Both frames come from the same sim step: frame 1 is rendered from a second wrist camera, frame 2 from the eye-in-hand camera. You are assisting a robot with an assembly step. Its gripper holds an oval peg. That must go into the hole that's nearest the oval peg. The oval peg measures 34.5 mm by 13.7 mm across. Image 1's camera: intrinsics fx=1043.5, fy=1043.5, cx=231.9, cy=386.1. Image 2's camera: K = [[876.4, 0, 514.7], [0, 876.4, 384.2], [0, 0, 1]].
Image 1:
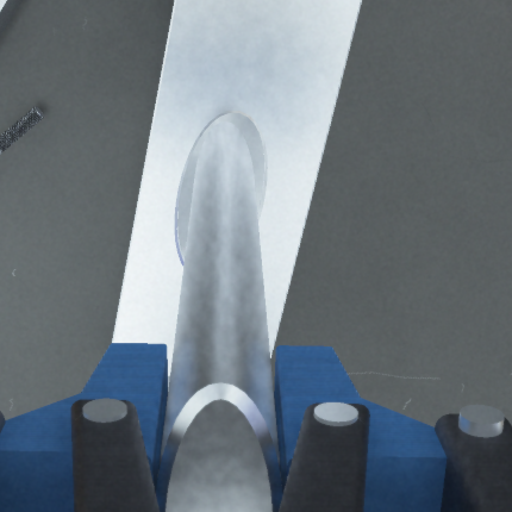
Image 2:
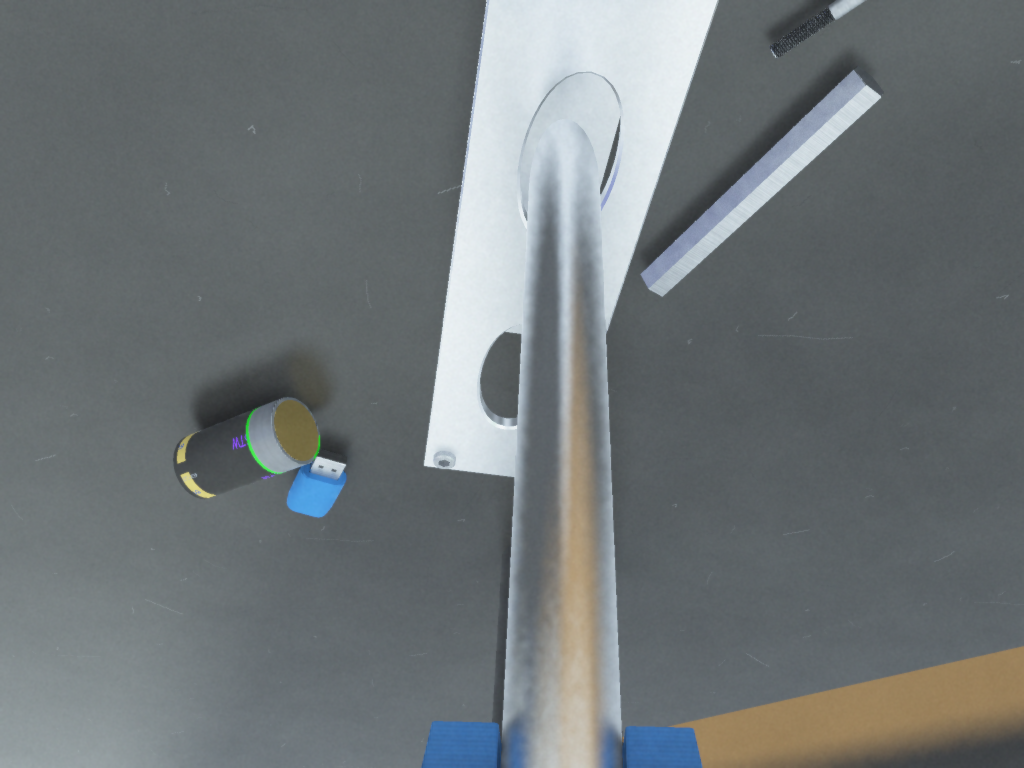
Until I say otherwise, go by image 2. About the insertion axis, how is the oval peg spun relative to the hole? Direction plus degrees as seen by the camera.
CCW 11°
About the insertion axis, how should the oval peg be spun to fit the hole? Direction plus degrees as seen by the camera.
CW 11°
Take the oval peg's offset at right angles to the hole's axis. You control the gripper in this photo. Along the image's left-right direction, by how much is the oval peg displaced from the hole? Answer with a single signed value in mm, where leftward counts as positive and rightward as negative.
+1 mm
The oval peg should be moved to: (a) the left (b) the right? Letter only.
b
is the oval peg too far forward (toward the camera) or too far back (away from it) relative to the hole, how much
too far back, 2 mm
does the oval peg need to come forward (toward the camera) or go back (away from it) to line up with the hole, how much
forward, 2 mm
